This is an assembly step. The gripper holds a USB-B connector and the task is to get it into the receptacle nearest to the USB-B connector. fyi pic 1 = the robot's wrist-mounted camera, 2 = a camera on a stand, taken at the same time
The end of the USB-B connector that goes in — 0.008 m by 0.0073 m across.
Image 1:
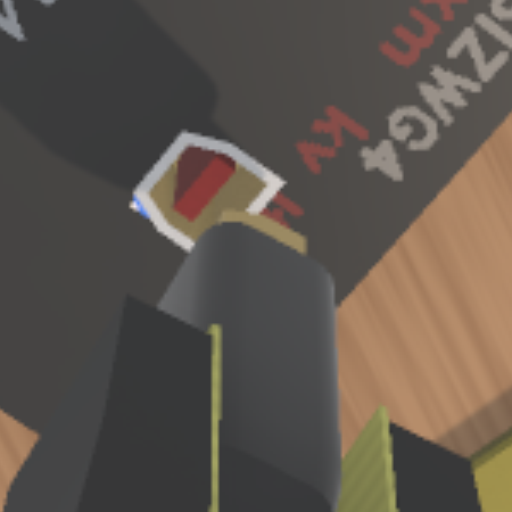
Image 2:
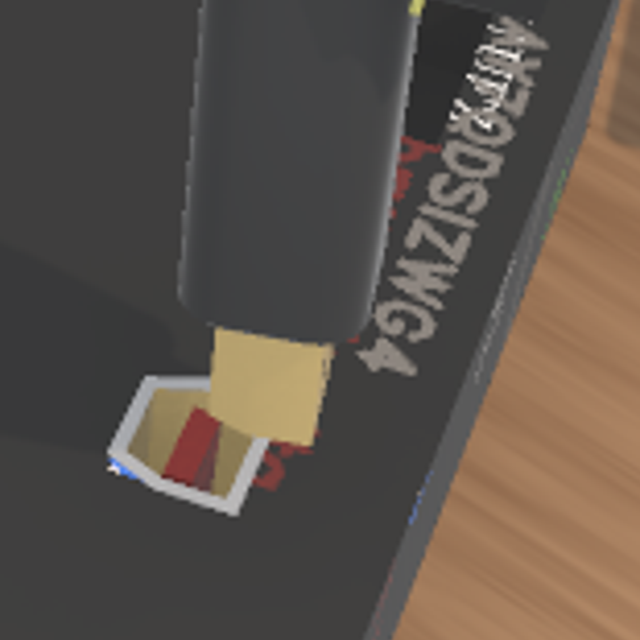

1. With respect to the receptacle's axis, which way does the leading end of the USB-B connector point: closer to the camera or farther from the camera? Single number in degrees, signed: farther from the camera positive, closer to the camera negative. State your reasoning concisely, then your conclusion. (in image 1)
If it were straight, the USB-B connector would be seen about 27° from end-on
It's seen about 21° from end-on
Its tail end leans 27 - 21 = 6° closer to the camera, so its leading end points farther from the camera
Answer: 6
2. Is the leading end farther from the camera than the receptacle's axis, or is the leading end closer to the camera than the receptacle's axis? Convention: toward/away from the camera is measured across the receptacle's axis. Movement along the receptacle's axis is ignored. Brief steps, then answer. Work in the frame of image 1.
Image 1: leading end at (245,254), receptacle at (203,193)
Image 2: leading end at (268,398), receptacle at (193,437)
Let g be the gap along the axis, d the offset away from image 1's camera, and s the offset to the right in image 1
s ≈ 4.1 mm
In image 1 it looks 4.9 mm out along the axis: 0.43 g + 0.9 d - 0.02 s = 4.9
In image 2 it looks 3.3 mm out along the axis: 0.61 g - 0.75 d + 0.26 s = 3.3
Solving: g = 6.6 mm, d = 2.4 mm
Answer: farther
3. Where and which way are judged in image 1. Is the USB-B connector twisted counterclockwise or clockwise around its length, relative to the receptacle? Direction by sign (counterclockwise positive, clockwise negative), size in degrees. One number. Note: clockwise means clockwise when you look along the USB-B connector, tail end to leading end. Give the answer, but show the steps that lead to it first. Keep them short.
Across its leading end, its midline runs from (208,235) to (282,274)
Matched to the receptacle, that would run from (211,230) to (278,278)
So it's rolled about 8° counterclockwise
Answer: 8
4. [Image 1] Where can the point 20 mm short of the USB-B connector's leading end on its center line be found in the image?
(241,344)
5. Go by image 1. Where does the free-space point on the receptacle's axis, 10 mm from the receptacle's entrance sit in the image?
(198,244)
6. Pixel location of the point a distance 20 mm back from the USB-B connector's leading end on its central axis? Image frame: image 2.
(292,183)
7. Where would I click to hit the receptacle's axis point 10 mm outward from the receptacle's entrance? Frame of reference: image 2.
(205,348)
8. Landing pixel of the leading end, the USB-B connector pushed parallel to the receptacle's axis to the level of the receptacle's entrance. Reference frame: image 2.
(258,455)
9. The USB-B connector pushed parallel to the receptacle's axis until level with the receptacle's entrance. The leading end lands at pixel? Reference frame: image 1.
(247,221)
